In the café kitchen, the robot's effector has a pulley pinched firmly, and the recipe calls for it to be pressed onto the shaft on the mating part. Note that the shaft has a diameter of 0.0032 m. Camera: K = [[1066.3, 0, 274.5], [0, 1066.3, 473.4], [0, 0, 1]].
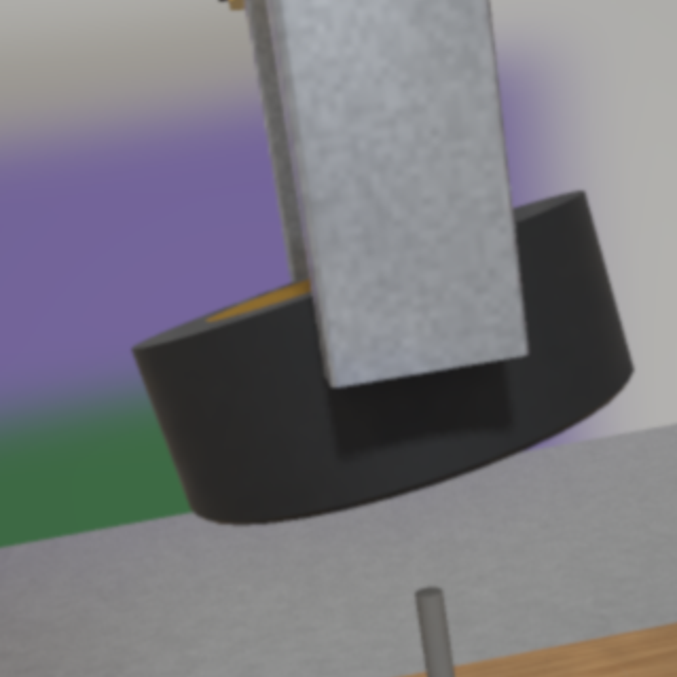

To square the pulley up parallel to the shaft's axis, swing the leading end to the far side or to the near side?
near side

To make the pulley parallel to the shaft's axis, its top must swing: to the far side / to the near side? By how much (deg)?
far side, 2°

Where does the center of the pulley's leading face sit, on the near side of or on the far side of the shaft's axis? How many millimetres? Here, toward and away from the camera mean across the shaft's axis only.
far side, 4.2 mm

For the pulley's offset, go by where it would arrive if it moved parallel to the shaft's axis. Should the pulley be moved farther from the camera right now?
No

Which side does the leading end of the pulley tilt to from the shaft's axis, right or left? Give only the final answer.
right

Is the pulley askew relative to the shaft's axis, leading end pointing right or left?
right

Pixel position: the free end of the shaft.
[428, 591]

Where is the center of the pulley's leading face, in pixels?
[405, 436]

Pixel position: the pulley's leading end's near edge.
[415, 493]

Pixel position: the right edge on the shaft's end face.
[442, 590]

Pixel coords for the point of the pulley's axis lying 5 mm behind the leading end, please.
[392, 396]

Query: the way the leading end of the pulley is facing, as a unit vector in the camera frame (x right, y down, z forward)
[0.33, 0.92, 0.20]

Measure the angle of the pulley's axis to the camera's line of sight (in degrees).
78°

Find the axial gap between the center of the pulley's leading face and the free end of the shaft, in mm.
17.7 mm

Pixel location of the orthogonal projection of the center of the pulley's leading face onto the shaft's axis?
[407, 443]

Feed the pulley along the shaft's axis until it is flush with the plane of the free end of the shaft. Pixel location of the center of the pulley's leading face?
[426, 580]
